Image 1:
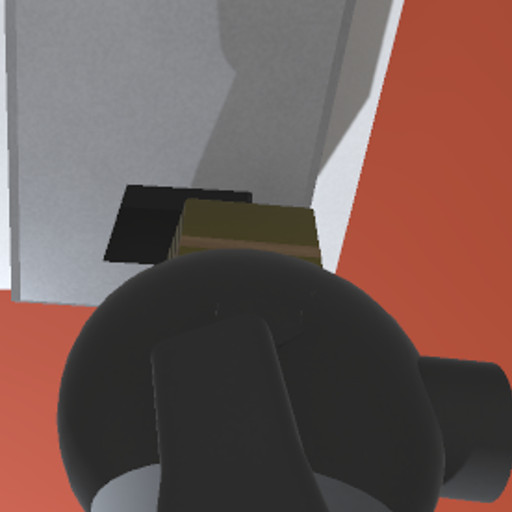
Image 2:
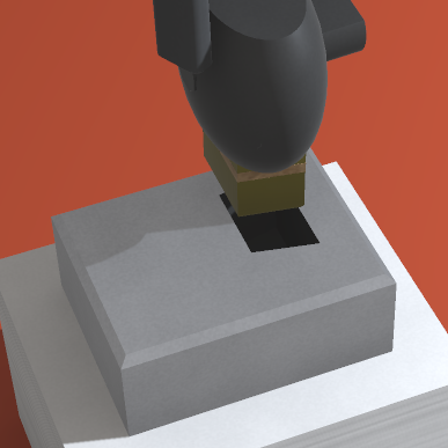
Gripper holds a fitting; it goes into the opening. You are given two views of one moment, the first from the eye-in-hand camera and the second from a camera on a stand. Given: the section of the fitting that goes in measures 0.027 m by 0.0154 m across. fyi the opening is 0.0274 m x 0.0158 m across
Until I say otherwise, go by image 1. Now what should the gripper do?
Swing the fitting's back end 5° right and 2° farther from the camera, pivoting on its tip. Move the fitting 10 mm left and 2 mm closer to the camera. Then push it straight in.
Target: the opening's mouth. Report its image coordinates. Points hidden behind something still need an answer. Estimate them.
(184, 228)
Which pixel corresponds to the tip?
(244, 241)
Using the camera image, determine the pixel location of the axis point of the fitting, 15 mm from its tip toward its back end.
(244, 291)
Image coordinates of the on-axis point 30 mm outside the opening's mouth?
(191, 339)
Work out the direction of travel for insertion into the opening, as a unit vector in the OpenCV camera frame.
[0.06, -0.56, 0.83]
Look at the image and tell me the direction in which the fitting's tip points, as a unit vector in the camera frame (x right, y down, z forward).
[0.15, -0.54, 0.83]
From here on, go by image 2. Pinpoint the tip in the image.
(250, 178)
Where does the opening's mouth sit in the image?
(266, 214)
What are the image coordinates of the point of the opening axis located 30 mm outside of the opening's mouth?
(263, 117)
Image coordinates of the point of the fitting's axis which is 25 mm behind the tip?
(250, 105)
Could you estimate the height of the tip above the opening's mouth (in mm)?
3
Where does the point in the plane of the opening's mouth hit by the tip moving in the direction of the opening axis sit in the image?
(250, 187)
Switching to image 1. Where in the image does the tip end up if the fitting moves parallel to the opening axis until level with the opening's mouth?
(242, 232)
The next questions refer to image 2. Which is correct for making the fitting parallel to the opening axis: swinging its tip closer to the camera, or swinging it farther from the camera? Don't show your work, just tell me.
closer
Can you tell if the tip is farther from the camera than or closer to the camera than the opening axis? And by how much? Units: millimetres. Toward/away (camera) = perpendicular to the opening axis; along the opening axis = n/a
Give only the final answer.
9 mm farther
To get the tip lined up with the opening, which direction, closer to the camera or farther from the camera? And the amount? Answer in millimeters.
9 mm closer
